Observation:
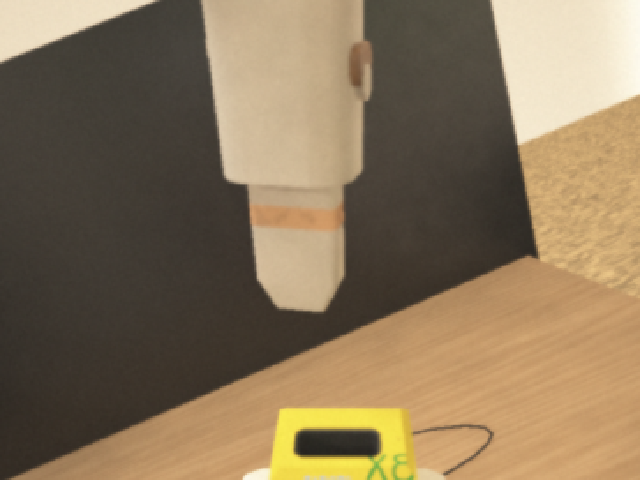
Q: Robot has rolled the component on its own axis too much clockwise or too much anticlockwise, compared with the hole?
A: clockwise
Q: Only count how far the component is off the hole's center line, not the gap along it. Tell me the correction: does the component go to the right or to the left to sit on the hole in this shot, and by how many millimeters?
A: To the right, 5.2 millimeters
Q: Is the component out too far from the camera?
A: Yes
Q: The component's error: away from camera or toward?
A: Away from the camera.
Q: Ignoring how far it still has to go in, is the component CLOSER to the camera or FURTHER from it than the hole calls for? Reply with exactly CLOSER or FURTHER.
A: FURTHER
